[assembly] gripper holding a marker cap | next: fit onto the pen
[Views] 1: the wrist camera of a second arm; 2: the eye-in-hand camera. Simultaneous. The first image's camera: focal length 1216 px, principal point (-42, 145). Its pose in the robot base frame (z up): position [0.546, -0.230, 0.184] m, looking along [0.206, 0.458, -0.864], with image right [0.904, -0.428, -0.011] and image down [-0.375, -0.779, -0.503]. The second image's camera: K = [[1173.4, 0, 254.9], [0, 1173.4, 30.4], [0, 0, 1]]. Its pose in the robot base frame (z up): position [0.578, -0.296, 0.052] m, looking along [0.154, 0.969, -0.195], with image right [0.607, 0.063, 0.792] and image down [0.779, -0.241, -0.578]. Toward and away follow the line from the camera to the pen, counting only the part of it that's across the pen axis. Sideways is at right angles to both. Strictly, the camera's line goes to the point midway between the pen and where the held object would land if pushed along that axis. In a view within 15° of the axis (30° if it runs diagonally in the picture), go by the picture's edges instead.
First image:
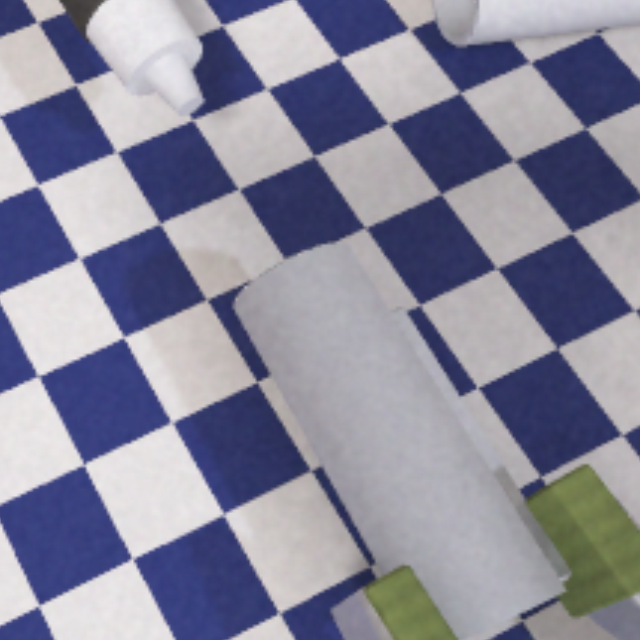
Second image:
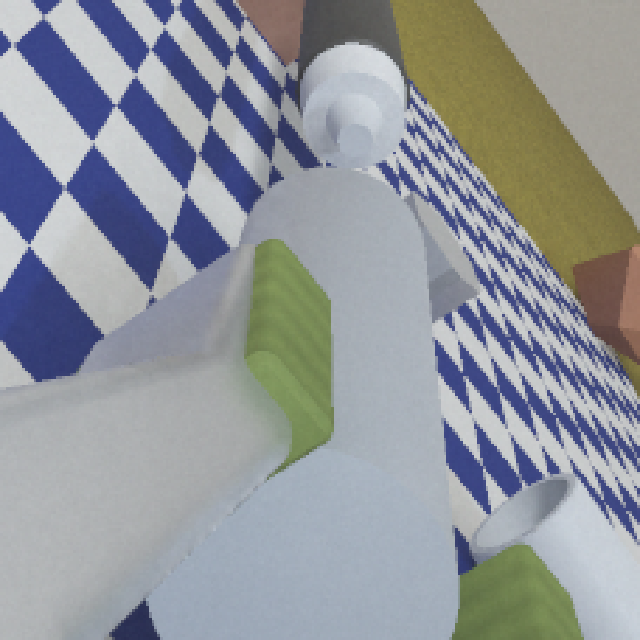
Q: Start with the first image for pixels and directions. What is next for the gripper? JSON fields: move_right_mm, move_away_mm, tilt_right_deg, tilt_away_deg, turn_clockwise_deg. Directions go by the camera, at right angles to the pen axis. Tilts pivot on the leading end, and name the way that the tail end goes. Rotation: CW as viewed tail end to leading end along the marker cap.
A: {"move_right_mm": 1.7, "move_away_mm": -3.0, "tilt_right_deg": 3, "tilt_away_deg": 1, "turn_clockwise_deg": 0}
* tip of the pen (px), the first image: (190, 106)
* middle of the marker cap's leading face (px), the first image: (290, 276)
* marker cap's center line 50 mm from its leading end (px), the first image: (490, 613)
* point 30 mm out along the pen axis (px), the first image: (299, 266)
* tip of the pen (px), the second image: (355, 140)
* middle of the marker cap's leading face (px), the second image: (331, 253)
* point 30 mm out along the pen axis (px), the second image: (361, 238)
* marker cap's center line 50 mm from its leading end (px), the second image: (300, 574)
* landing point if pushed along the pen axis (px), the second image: (331, 153)
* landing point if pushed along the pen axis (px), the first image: (185, 119)
